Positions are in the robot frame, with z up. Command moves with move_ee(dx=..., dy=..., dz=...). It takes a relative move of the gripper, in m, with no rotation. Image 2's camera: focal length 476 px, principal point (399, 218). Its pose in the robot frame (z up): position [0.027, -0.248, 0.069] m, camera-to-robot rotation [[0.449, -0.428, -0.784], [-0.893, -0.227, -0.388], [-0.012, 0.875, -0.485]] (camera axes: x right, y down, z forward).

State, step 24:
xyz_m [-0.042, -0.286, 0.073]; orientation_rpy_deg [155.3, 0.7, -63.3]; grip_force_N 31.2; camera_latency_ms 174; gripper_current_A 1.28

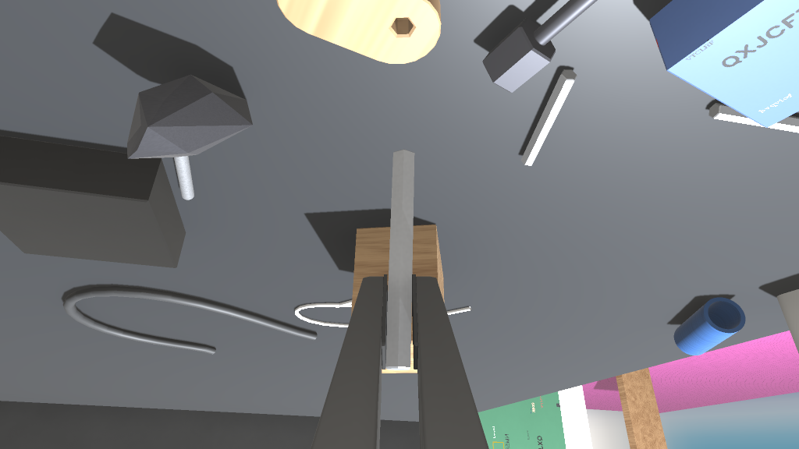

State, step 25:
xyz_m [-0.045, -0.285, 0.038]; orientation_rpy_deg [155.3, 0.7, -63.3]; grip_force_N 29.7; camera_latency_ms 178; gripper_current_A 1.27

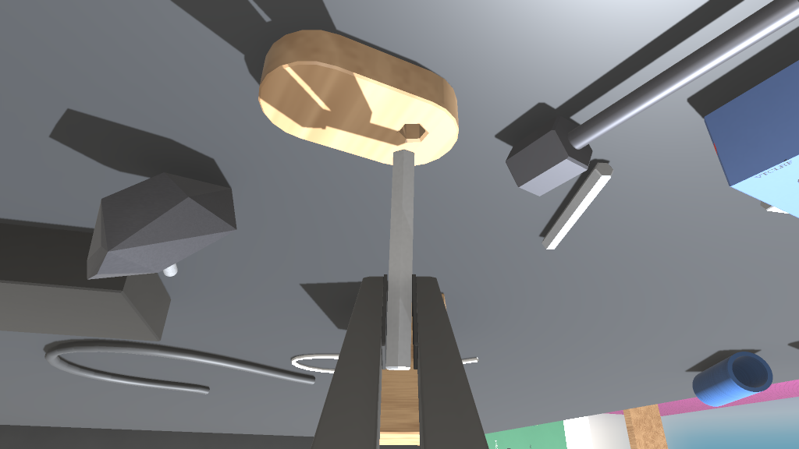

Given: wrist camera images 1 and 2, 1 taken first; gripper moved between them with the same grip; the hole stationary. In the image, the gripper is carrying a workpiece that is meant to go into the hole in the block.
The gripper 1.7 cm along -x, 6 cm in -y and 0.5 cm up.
move_ee(dx=-0.017, dy=-0.060, dz=0.005)
